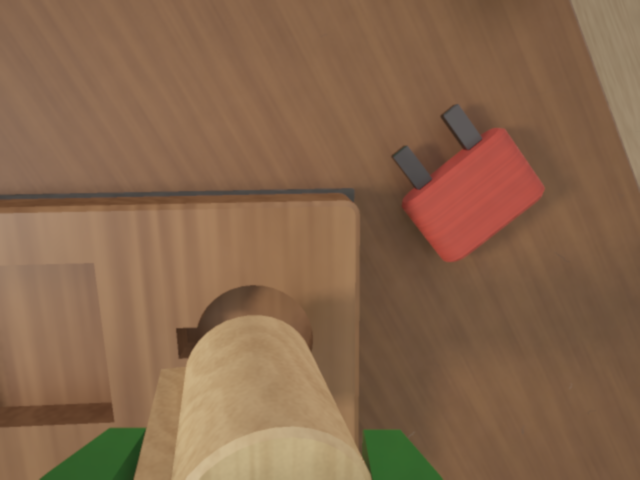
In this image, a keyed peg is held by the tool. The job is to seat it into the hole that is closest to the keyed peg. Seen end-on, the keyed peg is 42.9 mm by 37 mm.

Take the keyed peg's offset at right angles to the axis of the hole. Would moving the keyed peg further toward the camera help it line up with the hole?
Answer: Yes
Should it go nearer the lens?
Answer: Yes
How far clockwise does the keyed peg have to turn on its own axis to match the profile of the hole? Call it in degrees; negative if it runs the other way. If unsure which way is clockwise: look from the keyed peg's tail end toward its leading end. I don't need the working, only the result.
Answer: -1.4
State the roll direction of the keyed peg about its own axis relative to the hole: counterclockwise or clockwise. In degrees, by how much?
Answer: 1.4 degrees clockwise
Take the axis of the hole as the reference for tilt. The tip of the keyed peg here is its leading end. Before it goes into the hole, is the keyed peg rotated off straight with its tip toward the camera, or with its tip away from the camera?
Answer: It's rotated with its tip away from the camera.
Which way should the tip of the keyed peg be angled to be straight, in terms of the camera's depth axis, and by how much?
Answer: Toward the camera, 3.1°
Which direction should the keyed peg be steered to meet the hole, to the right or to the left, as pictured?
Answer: It should be steered to the left.
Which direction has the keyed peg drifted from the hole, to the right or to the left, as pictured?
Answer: It has drifted to the right.
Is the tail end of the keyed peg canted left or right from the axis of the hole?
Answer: right
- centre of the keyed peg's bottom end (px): (250, 373)
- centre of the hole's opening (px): (254, 340)
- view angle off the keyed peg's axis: 28.5 degrees
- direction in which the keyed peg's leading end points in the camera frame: [-0.24, -0.19, 0.95]
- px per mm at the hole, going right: 3.1
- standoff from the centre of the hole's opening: 15.2 mm
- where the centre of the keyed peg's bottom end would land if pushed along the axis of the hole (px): (255, 349)
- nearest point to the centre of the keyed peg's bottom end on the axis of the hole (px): (249, 363)
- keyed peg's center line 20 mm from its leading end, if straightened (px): (242, 414)
